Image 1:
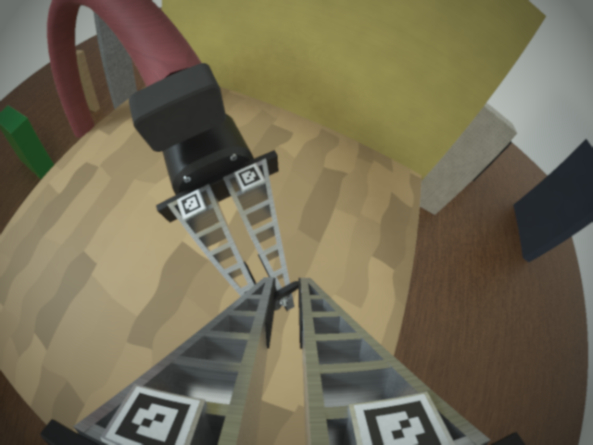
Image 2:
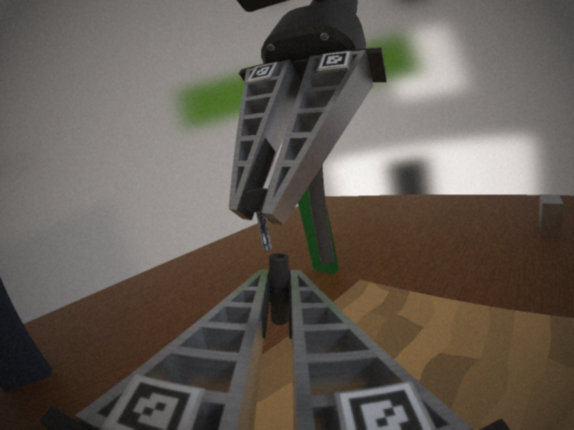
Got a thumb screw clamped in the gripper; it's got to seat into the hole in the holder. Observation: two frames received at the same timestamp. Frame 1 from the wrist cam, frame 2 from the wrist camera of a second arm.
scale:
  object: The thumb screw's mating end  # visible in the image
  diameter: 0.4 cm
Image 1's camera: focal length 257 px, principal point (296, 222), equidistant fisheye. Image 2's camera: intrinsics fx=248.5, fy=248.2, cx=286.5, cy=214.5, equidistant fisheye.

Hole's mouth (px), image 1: (271, 300)
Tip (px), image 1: (283, 302)
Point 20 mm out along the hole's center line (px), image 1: (268, 296)
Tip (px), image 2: (267, 248)
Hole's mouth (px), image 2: (278, 256)
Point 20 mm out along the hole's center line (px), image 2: (278, 211)
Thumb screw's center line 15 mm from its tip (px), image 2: (261, 218)
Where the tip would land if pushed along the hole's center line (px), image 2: (267, 252)
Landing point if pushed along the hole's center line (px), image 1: (283, 303)
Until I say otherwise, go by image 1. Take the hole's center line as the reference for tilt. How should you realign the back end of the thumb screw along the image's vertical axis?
Tilt it down
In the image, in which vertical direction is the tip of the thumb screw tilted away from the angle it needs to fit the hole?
Down
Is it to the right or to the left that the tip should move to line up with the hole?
Left
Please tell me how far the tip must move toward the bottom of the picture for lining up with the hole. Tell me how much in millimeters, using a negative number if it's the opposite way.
-1.5
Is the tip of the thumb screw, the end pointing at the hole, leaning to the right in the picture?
No
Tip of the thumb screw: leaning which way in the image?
Left
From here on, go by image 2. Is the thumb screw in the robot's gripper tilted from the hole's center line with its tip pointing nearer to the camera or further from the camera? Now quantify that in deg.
Further, 6 deg
